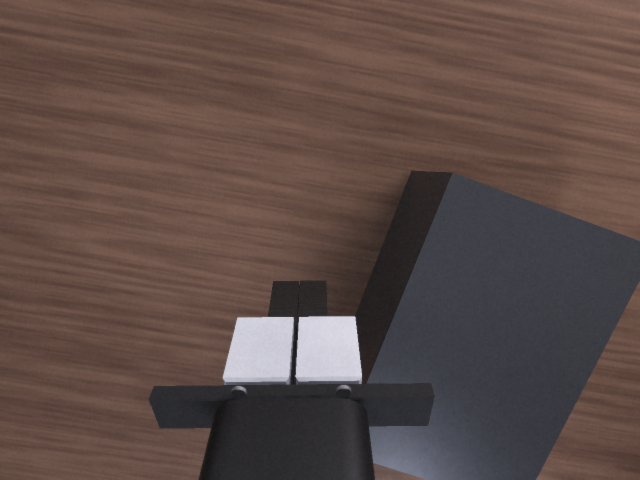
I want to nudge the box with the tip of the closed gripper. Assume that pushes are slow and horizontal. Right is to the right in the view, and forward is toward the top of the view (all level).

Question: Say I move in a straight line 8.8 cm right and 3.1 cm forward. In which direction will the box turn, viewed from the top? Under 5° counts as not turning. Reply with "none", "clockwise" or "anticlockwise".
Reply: clockwise

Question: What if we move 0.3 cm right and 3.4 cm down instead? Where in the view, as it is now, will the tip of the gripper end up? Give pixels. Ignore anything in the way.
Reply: (308, 269)

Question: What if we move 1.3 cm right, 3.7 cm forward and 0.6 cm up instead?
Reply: (327, 212)

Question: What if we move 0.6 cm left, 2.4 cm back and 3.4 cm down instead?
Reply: (293, 309)

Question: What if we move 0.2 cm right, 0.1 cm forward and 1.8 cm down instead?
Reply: (306, 275)

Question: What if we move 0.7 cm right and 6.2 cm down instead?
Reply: (316, 258)

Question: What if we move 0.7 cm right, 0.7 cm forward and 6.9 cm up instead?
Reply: (311, 335)

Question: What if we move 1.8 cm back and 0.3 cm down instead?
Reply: (300, 319)

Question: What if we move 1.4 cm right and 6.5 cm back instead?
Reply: (328, 409)
